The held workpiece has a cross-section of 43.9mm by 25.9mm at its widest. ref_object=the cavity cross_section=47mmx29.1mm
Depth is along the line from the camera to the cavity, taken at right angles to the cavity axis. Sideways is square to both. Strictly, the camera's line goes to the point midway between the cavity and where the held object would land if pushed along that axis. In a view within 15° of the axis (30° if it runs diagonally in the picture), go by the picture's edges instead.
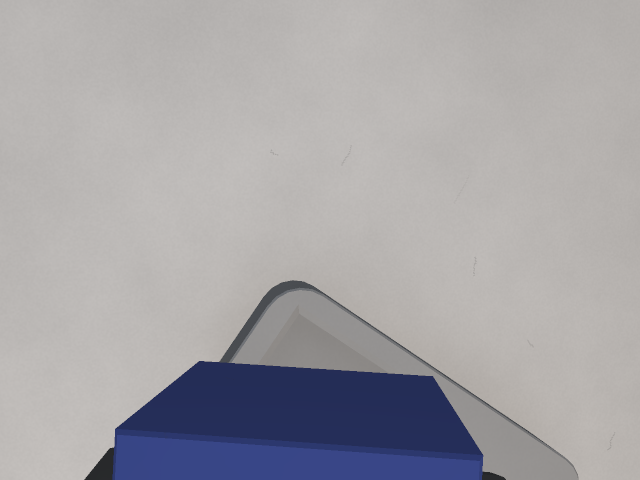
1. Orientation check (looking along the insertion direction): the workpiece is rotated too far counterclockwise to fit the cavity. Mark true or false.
True
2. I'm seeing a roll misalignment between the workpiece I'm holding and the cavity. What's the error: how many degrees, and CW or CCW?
31.4° CCW
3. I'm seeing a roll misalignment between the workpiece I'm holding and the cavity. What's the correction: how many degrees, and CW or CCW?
31.4° CW
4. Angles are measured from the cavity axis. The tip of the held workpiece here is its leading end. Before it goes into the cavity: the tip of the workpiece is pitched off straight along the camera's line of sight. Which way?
Away from the lens
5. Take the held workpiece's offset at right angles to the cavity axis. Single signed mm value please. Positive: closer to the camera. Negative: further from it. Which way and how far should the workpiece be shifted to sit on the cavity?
-14.2
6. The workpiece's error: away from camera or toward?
Toward the camera.
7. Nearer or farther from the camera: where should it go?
farther
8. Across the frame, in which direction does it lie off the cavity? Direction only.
left
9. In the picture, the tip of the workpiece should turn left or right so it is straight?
left
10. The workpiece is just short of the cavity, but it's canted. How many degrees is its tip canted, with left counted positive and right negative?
-9.7°
